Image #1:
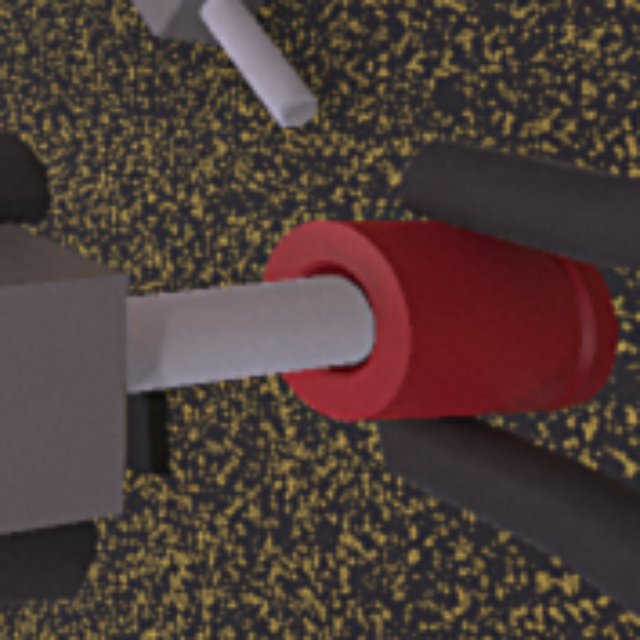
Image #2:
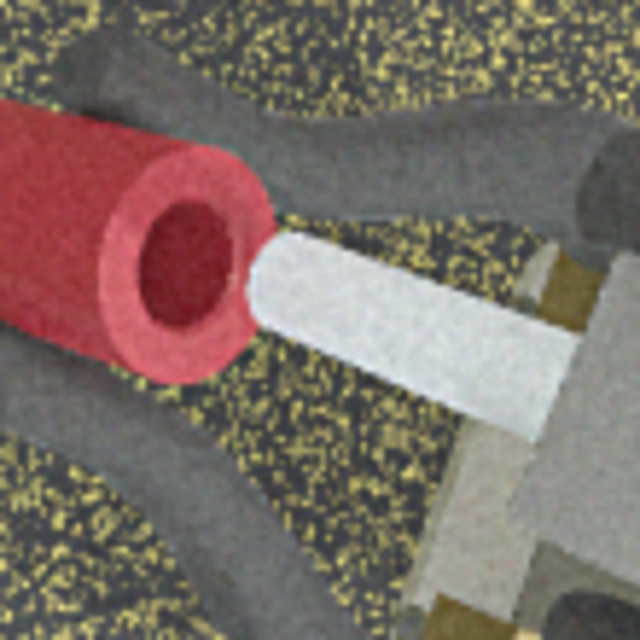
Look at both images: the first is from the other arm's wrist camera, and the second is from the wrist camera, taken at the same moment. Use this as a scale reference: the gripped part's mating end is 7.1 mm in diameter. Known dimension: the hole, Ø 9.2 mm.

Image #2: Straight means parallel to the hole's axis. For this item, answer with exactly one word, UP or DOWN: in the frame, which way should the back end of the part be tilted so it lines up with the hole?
UP
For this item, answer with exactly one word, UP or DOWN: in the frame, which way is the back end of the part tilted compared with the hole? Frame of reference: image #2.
DOWN
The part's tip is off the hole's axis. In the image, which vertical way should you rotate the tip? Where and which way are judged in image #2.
Down
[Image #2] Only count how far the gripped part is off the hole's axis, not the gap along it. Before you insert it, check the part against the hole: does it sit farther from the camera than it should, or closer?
Farther
